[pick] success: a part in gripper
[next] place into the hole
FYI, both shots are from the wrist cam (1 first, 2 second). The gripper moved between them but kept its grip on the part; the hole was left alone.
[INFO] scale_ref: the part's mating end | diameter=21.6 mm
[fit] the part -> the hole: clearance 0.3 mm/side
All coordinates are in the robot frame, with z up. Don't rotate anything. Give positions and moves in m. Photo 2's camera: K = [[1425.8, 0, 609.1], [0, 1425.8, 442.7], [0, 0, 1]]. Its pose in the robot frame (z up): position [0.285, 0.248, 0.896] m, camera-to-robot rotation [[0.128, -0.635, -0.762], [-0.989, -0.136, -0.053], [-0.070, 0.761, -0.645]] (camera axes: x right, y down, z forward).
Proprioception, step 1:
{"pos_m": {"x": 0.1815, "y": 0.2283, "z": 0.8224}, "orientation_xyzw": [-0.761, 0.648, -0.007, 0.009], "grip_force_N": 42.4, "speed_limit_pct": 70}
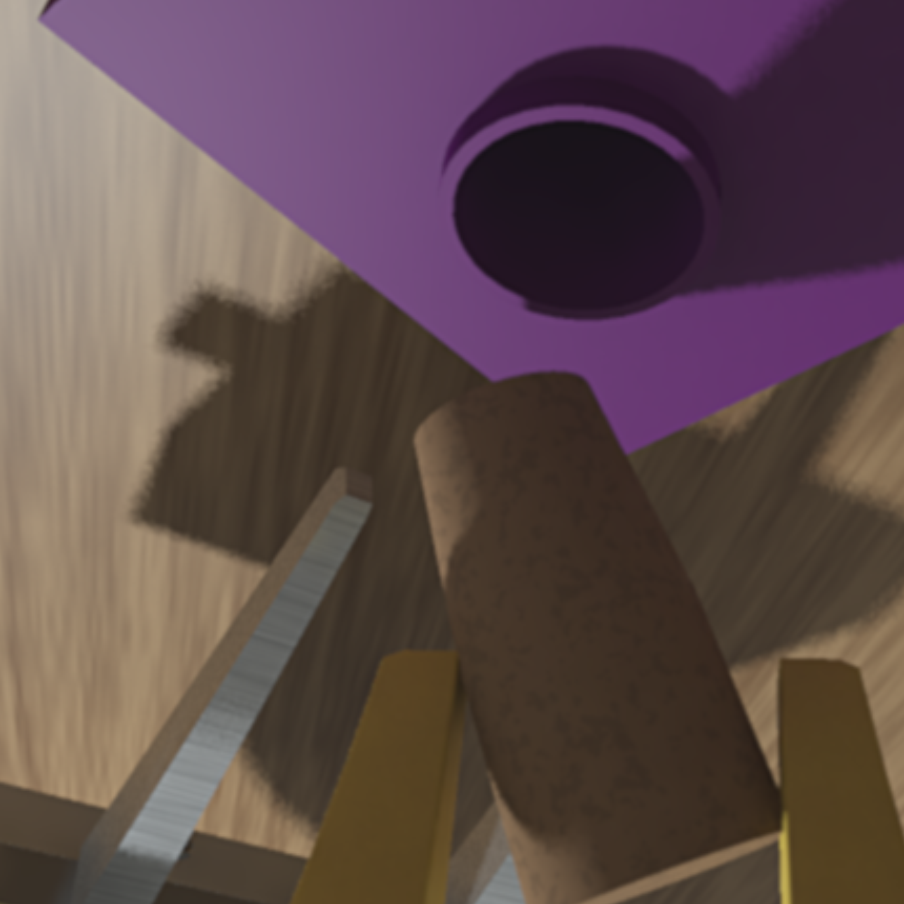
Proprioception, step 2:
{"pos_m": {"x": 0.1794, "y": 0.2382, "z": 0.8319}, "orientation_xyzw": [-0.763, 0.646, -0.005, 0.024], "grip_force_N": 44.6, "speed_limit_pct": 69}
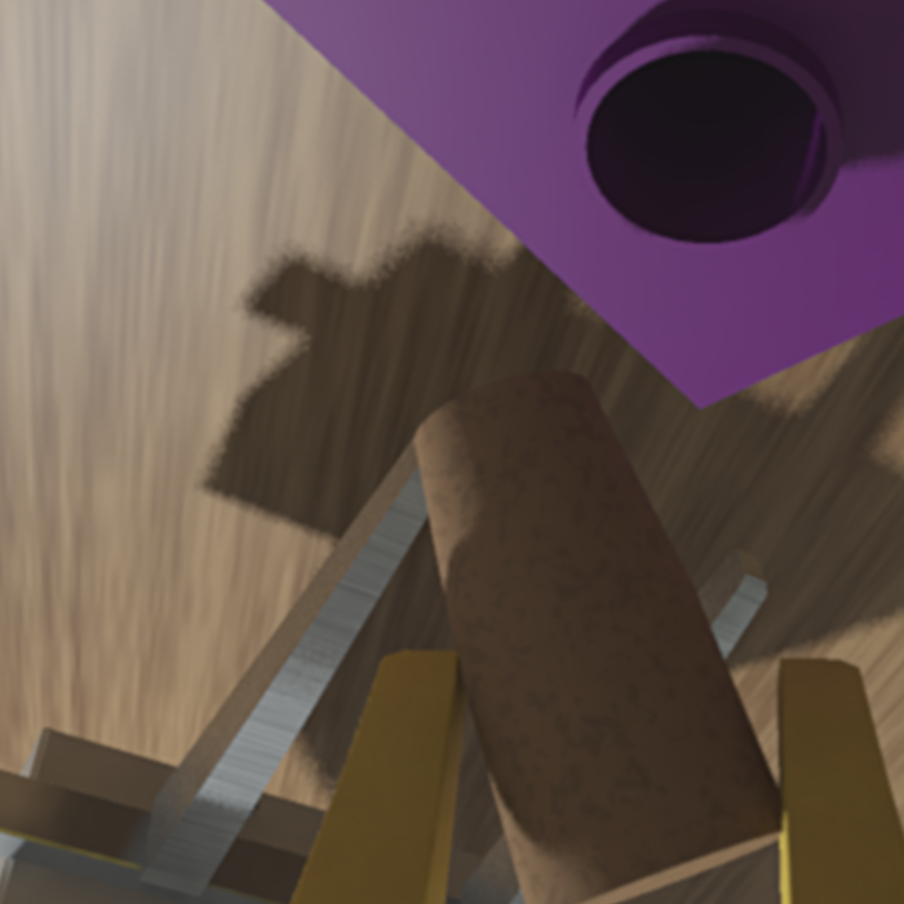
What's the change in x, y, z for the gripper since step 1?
{"x": -0.0021, "y": 0.0099, "z": 0.0095}
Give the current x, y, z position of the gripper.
{"x": 0.1794, "y": 0.2382, "z": 0.8319}
